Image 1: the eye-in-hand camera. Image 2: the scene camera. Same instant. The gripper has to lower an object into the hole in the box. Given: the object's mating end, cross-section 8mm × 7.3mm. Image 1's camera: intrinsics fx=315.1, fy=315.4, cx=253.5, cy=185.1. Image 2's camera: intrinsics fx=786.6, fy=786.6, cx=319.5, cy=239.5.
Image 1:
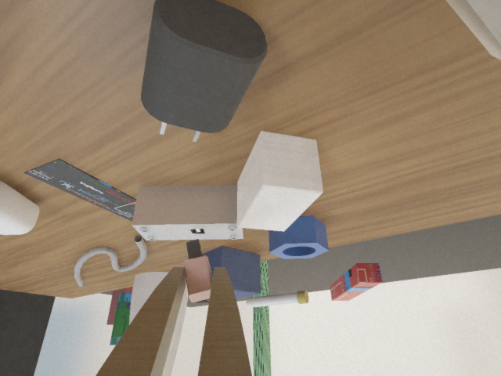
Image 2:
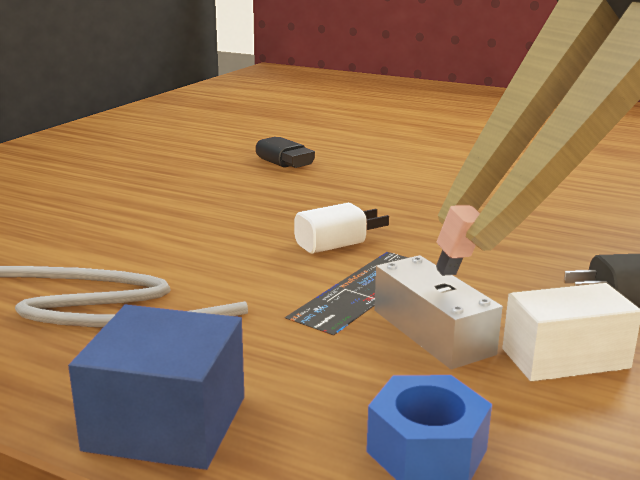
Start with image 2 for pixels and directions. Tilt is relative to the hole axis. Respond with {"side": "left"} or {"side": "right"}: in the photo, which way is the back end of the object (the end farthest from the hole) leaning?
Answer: {"side": "right"}
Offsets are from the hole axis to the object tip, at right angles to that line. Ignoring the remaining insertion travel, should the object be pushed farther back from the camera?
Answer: No.
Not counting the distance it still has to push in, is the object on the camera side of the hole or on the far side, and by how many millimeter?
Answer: On the far side, 2.1 mm.
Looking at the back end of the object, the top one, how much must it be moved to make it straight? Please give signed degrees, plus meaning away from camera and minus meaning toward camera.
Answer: +7°
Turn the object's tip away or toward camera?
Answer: toward
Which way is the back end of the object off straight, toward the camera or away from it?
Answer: Toward the camera, by 7°.
